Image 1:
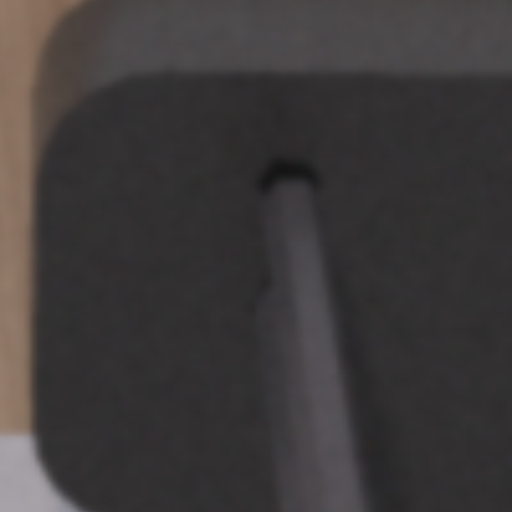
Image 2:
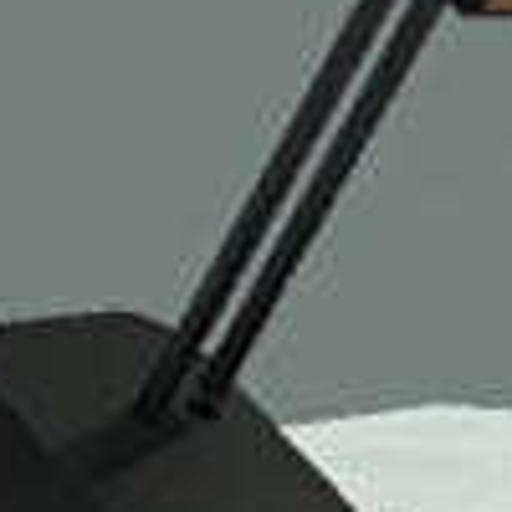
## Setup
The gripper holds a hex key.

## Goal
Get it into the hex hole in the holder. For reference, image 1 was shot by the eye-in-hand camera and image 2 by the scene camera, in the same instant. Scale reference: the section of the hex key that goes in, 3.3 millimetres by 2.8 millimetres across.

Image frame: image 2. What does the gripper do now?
It's lined up and straight, so slide it straight in.
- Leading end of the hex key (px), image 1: (291, 203)
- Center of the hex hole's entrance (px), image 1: (289, 189)
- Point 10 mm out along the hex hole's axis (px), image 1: (302, 273)
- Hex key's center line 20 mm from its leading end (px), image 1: (319, 381)
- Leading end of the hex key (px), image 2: (209, 393)
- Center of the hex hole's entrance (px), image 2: (201, 408)
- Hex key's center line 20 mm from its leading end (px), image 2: (304, 223)
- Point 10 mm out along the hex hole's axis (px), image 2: (248, 323)
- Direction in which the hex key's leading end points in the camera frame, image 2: [-0.46, 0.75, 0.47]
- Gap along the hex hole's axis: 2 mm
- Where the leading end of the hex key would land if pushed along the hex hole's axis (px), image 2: (201, 408)
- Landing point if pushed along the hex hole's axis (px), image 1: (289, 189)
